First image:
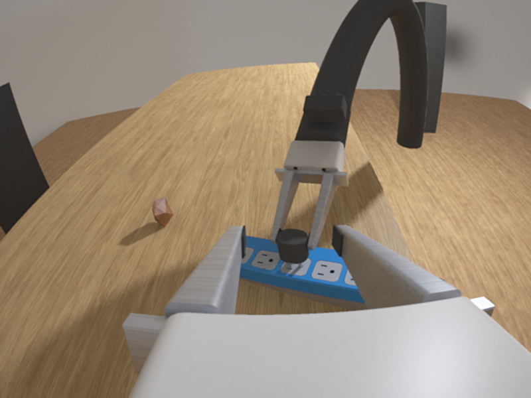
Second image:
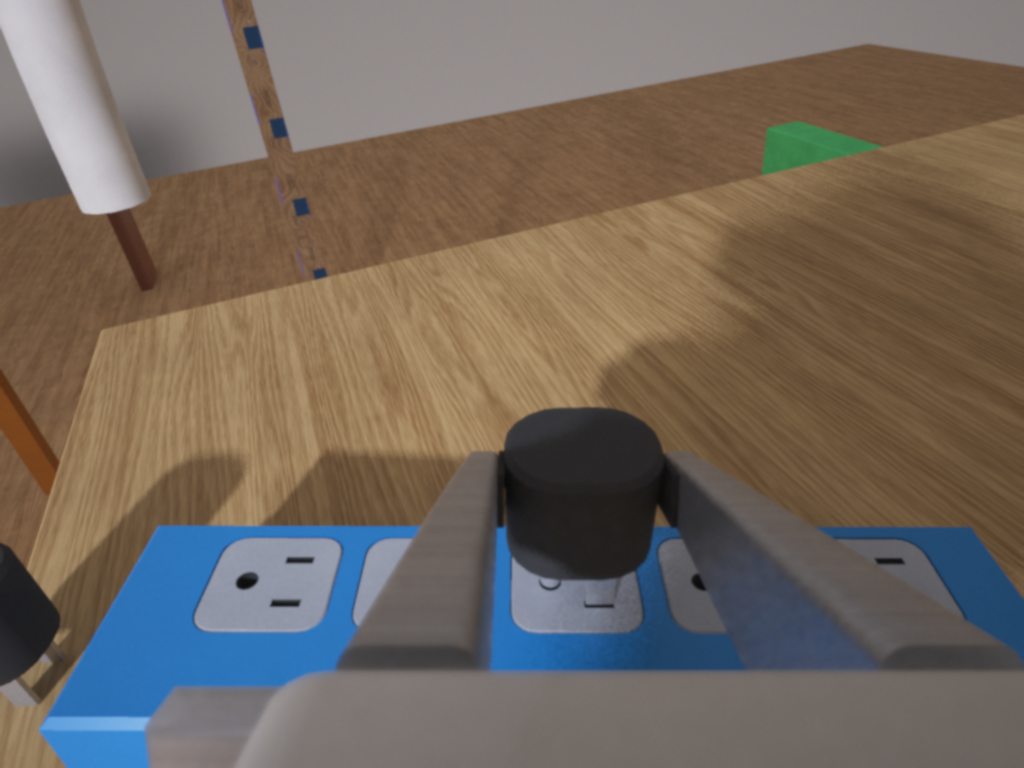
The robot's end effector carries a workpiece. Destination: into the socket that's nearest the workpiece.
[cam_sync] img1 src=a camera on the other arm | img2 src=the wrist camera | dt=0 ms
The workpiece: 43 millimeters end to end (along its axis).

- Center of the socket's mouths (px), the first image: (295,265)
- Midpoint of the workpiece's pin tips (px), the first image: (295,265)
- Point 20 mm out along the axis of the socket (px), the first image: (293,252)
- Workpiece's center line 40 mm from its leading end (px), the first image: (291,238)
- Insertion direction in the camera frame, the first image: [0.18, 0.83, 0.53]
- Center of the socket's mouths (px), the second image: (574,581)
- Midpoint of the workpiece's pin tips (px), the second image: (574,580)
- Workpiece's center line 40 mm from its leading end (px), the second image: (582,453)
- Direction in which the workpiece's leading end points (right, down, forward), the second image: [0.01, 0.82, 0.58]
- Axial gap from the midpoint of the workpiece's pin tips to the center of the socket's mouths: 0.2 mm
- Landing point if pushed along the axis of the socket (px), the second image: (574,580)
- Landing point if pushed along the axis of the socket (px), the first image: (295,265)

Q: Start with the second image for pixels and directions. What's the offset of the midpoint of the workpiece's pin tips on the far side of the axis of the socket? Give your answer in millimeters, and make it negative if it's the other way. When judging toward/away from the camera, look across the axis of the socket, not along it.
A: 0.2

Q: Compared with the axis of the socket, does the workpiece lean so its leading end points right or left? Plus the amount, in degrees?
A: 0°
